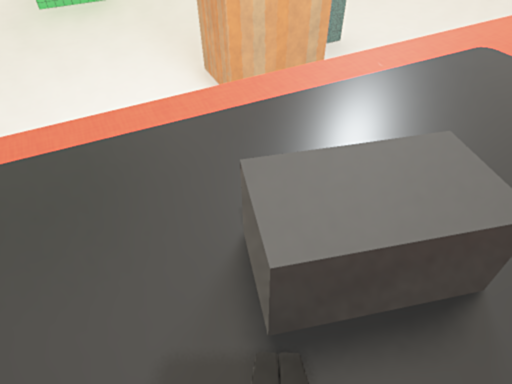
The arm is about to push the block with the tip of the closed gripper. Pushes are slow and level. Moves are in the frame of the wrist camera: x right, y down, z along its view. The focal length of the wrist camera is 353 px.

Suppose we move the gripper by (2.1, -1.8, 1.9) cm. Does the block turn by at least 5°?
Yes.
